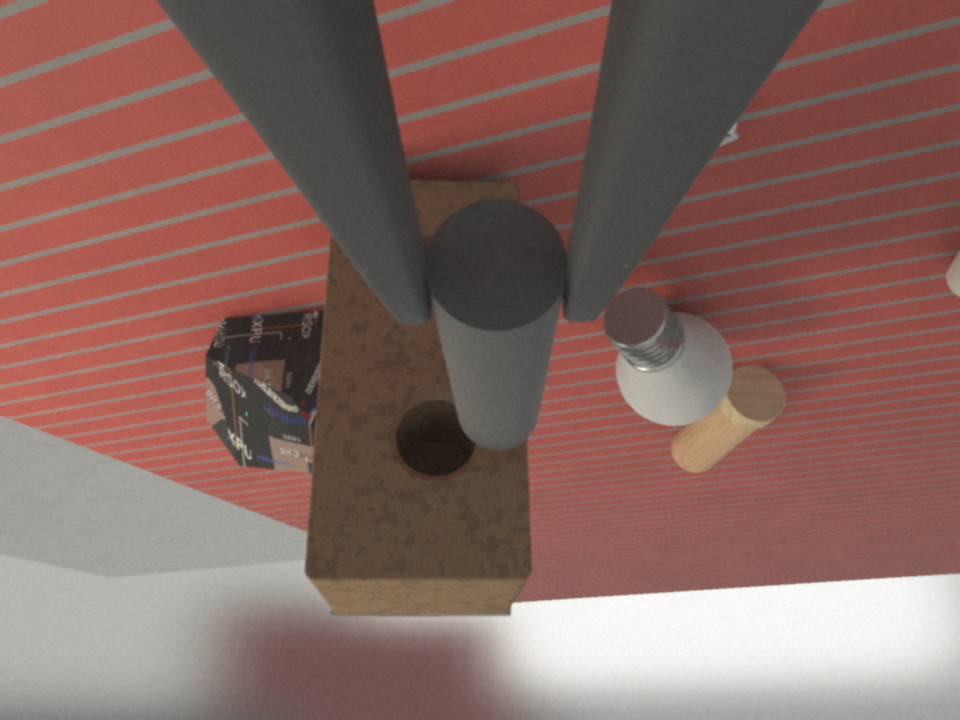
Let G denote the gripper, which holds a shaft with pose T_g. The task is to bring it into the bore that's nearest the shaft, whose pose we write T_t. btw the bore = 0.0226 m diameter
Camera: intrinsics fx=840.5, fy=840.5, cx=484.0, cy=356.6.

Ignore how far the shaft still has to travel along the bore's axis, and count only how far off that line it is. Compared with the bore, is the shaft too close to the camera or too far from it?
Too far
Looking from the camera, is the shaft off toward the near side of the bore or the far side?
Far side
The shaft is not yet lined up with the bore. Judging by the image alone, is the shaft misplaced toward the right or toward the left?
Toward the right
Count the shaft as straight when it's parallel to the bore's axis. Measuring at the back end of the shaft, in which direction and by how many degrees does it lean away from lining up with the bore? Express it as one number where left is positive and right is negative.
+3.5°
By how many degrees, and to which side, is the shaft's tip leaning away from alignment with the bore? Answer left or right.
3.5 degrees, right
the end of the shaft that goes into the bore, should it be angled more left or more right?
left
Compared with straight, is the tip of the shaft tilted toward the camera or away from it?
The tip is tilted 8.3° away from the camera.
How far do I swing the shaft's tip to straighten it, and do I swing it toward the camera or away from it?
8.3°, toward the camera
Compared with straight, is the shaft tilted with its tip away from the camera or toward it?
It's tilted with its tip away from the camera.
